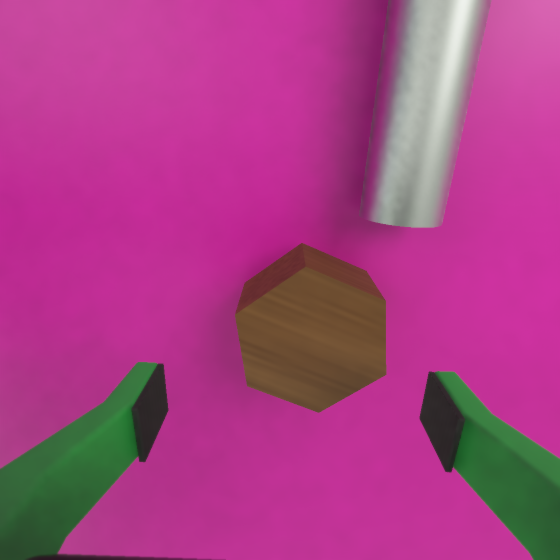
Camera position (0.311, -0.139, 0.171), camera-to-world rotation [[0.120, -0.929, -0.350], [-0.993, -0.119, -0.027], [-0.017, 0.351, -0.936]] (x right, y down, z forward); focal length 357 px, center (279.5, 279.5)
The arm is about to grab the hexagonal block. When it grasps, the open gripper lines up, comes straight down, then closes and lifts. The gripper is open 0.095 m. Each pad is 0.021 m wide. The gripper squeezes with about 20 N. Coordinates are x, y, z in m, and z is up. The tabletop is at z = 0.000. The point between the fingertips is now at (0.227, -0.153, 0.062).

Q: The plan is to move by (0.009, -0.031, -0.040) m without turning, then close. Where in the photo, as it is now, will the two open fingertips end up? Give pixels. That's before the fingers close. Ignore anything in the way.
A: (259, 325) and (462, 331)

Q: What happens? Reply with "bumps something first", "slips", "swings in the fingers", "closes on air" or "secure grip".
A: bumps something first
